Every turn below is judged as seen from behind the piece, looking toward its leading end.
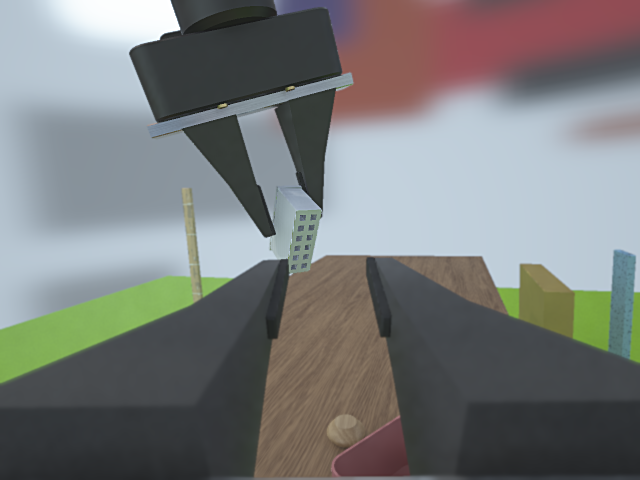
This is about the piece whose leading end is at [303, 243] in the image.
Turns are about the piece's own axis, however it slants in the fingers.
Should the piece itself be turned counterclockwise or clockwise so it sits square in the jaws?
clockwise

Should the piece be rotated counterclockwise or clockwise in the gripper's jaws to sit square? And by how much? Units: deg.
clockwise, 20 degrees
